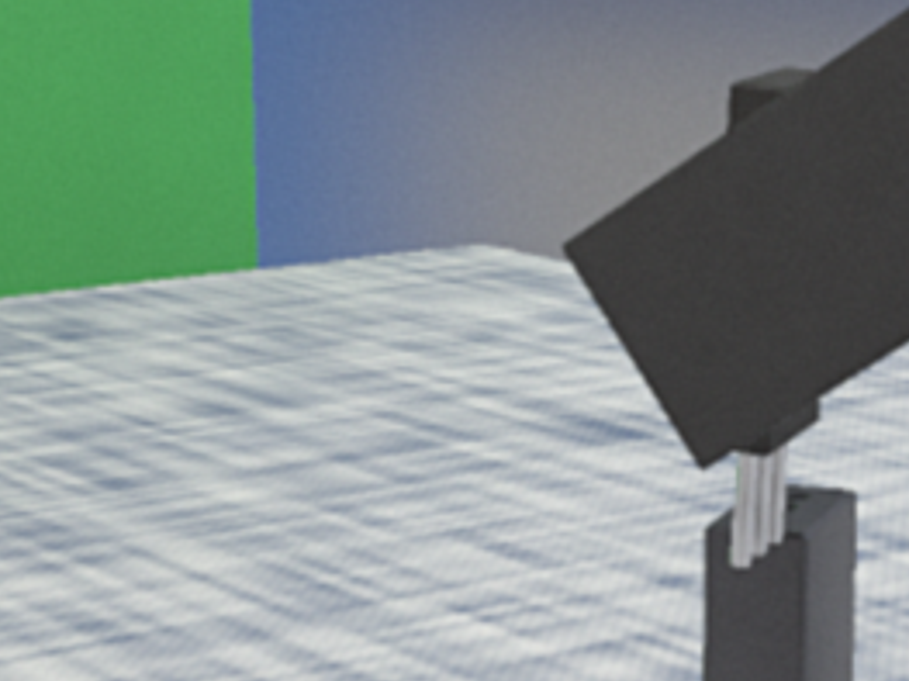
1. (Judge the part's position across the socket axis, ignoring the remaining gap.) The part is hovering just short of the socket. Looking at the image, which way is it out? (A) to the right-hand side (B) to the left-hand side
B

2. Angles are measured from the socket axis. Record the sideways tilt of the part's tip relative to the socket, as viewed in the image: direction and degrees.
Left, 3°

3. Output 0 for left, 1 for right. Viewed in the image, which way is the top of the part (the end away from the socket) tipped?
1

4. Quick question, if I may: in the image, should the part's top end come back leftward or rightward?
It should come back 3° leftward.

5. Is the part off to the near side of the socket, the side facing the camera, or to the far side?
near
